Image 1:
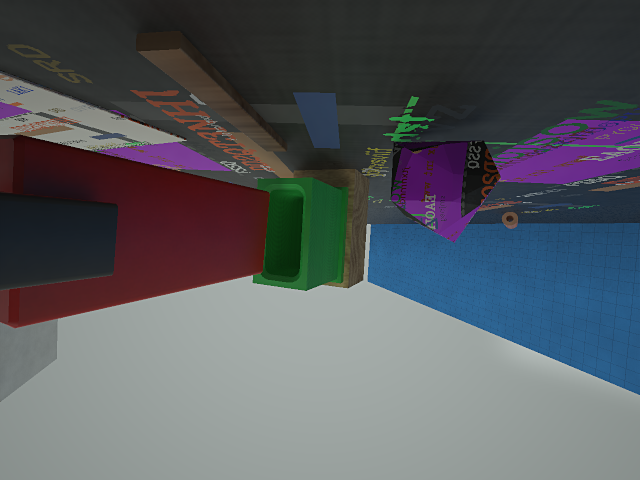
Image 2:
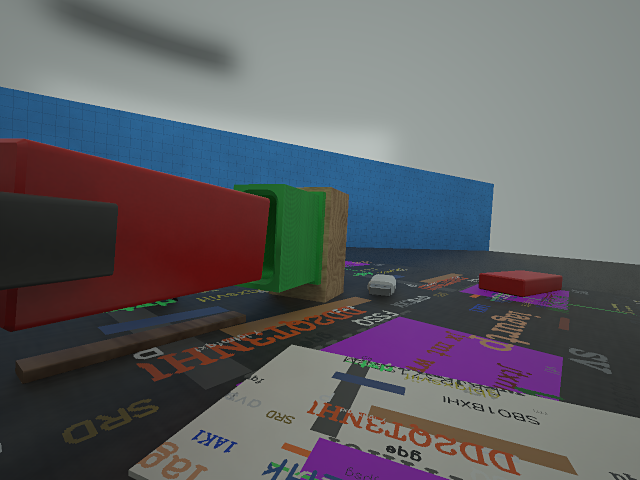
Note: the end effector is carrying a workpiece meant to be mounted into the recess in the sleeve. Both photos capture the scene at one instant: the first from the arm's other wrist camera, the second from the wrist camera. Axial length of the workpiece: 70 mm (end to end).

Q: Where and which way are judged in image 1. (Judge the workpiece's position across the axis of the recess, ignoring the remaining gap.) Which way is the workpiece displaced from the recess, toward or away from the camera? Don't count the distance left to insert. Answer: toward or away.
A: away

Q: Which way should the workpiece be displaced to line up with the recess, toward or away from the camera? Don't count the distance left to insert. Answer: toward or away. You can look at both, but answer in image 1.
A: toward

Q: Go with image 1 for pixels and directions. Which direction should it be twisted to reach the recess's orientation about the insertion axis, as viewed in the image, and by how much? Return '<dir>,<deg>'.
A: counterclockwise,4

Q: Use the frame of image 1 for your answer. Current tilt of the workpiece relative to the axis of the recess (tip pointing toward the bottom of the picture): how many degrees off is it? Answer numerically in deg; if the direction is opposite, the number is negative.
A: -1
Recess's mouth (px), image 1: (281,232)
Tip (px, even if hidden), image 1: (254,231)
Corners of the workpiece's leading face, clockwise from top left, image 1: (246,192), (269,193), (261,271), (239,266)
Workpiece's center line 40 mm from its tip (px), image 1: (160,231)
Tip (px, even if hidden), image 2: (253,237)
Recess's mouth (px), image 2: (255,236)
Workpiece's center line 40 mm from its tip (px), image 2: (160,236)
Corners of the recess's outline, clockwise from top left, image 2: (241,194), (274,194), (270,280), (237,276)
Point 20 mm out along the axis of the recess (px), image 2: (222,236)
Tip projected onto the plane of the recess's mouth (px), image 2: (267,237)
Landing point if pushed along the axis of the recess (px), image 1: (268,231)

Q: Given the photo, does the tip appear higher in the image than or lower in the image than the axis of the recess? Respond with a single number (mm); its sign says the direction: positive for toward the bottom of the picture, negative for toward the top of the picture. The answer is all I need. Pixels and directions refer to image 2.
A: +0.5

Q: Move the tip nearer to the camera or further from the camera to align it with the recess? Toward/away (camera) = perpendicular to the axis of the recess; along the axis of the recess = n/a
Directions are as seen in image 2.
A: Further

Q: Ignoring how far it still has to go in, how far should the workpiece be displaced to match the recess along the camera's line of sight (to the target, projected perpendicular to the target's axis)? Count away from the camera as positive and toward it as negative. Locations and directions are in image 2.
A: +6.0 mm
